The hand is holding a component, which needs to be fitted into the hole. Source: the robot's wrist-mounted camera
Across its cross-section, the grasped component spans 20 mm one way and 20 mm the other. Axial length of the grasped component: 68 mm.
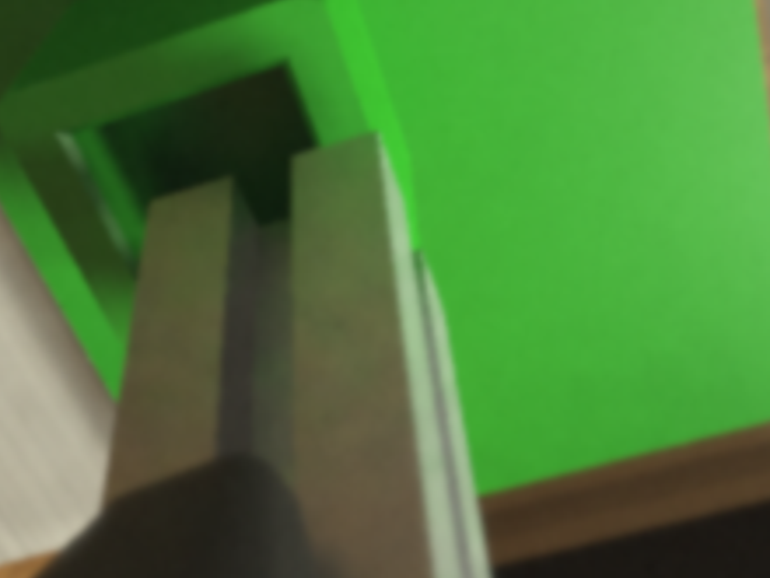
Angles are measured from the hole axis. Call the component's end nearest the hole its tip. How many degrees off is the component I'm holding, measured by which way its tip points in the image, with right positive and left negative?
-4.1°
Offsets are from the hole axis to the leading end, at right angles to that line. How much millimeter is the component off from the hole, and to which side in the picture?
8.3 mm to the right
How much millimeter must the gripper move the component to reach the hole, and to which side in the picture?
8.3 mm to the left
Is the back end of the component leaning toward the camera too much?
No
